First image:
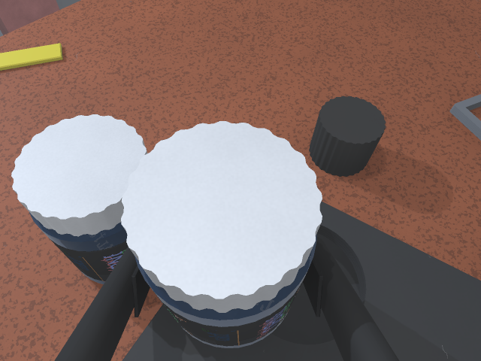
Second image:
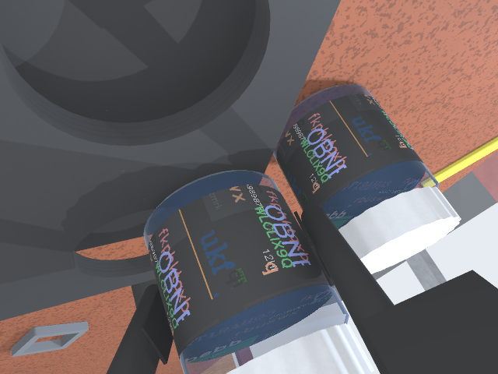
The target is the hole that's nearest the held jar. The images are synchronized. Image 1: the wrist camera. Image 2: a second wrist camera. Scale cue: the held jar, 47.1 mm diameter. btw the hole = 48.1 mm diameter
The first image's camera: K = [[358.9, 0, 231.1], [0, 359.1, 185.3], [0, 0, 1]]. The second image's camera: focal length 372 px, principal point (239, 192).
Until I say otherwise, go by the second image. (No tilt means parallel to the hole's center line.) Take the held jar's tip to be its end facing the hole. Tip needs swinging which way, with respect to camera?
Toward the camera.
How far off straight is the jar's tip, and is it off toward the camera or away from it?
3°, away from the camera
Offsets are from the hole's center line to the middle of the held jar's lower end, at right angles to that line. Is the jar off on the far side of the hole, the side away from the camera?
No
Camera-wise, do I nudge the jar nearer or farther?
farther
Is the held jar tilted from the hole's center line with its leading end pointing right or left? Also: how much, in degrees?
left, 1 degree
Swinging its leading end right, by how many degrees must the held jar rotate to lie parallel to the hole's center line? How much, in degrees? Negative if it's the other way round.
+1
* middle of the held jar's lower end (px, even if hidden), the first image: (229, 279)
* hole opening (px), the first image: (301, 276)
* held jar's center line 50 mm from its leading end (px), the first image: (223, 220)
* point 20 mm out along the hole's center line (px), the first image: (311, 255)
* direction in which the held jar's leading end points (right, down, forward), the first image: [0.03, 0.52, 0.85]
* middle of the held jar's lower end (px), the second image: (211, 212)
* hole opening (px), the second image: (145, 245)
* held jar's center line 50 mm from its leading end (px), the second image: (274, 361)
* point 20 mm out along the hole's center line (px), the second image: (160, 299)
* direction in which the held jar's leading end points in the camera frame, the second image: [-0.38, -0.78, 0.51]
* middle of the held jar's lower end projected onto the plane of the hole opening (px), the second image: (210, 209)
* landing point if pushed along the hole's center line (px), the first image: (229, 281)
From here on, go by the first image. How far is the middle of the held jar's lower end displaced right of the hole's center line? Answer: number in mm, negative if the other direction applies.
-25.2
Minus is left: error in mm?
-25.2 mm
